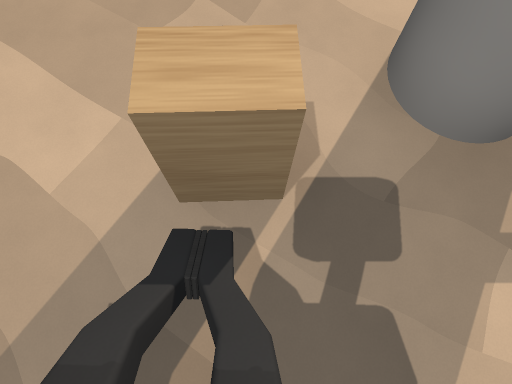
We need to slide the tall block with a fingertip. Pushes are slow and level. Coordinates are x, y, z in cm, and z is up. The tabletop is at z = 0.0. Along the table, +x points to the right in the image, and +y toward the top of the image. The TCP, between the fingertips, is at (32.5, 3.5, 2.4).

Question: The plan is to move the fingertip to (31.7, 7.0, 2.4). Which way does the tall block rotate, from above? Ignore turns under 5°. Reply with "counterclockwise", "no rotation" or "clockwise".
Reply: clockwise

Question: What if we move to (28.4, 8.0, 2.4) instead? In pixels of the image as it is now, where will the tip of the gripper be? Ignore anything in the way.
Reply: (114, 138)
